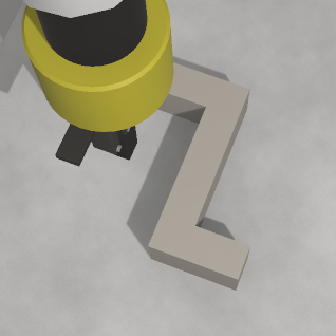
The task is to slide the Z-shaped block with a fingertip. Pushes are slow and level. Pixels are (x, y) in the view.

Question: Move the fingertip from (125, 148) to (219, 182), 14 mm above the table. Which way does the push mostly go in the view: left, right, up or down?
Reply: right

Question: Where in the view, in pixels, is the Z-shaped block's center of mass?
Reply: (200, 173)

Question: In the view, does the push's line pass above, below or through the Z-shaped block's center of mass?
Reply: Through it

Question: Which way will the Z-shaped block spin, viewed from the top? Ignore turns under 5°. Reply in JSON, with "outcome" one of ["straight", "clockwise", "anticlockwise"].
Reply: {"outcome": "straight"}
